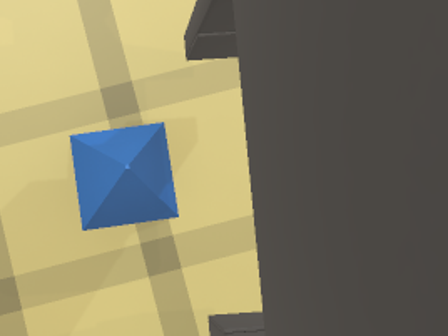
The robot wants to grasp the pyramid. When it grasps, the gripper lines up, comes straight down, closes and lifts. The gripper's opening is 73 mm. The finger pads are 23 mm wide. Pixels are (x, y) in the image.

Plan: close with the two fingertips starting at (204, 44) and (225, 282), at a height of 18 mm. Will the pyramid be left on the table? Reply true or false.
true
